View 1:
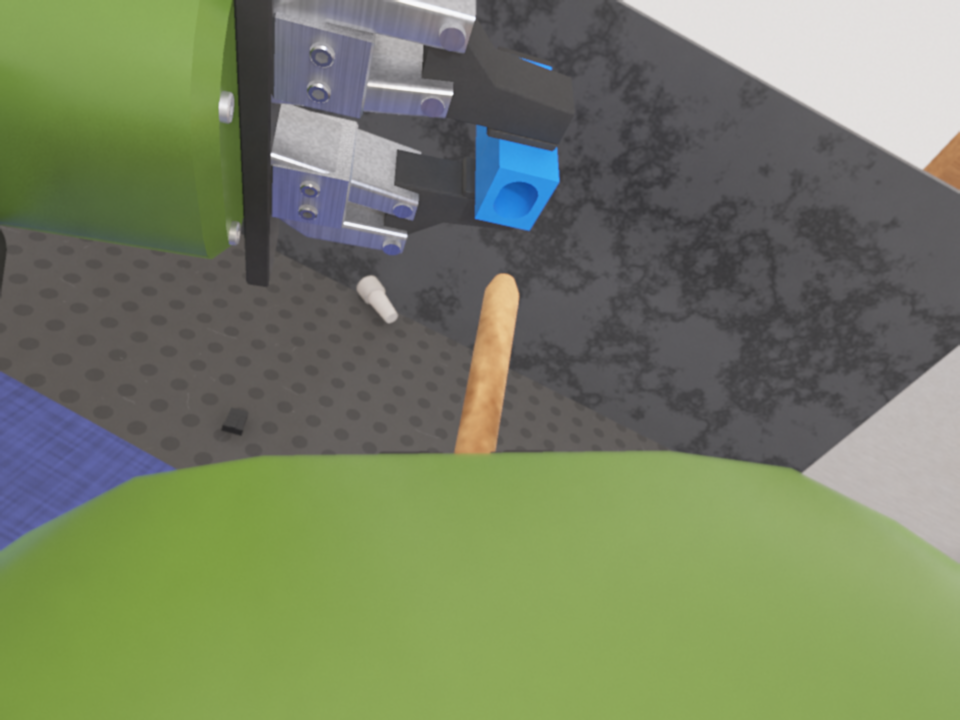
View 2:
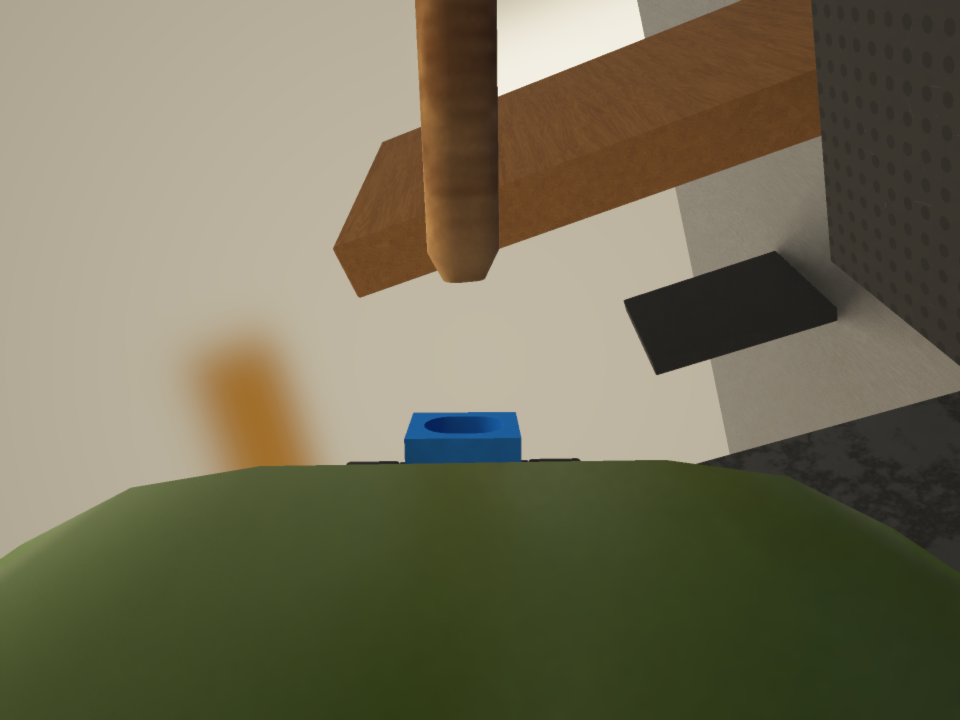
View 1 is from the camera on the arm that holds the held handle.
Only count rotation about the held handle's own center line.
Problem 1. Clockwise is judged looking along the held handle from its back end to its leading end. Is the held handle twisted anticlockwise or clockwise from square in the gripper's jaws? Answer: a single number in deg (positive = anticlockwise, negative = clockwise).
-0.3
